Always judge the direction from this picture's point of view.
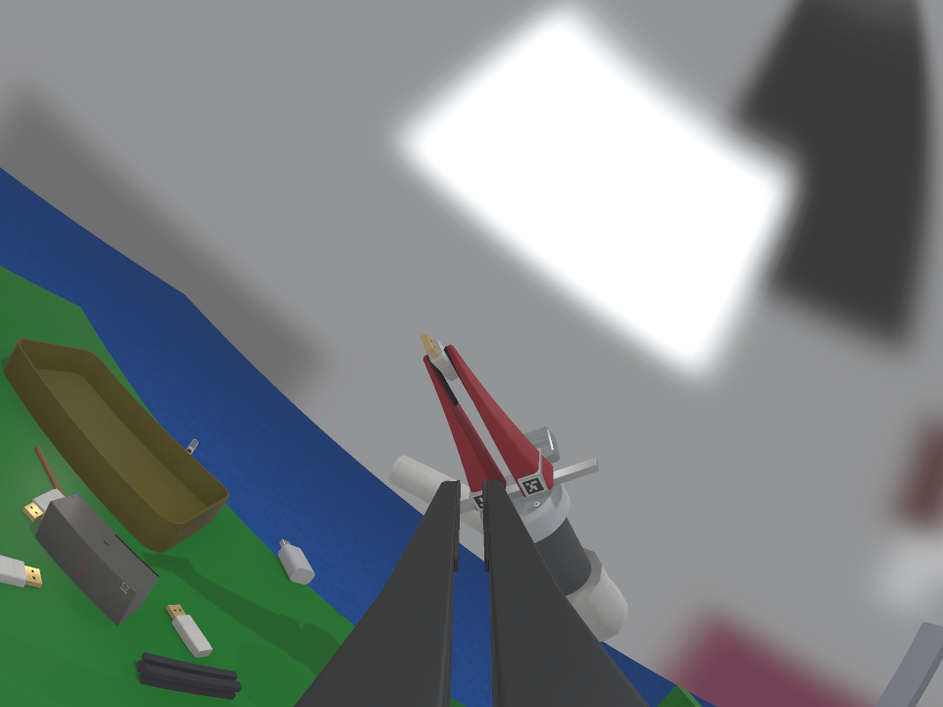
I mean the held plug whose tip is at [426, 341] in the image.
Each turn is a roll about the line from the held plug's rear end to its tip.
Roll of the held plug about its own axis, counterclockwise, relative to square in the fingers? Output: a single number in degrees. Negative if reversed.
11
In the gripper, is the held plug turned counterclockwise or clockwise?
counterclockwise
